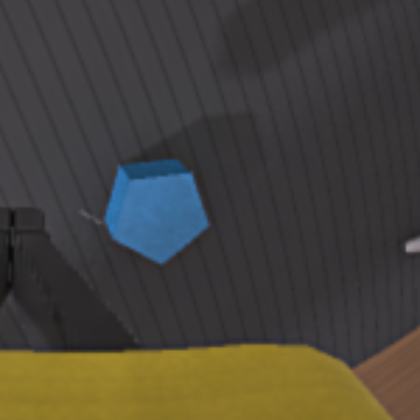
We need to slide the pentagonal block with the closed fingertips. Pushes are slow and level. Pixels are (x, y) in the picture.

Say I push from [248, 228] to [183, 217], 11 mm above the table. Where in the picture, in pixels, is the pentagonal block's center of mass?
[155, 208]

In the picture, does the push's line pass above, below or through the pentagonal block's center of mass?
Through it

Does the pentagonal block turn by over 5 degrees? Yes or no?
No
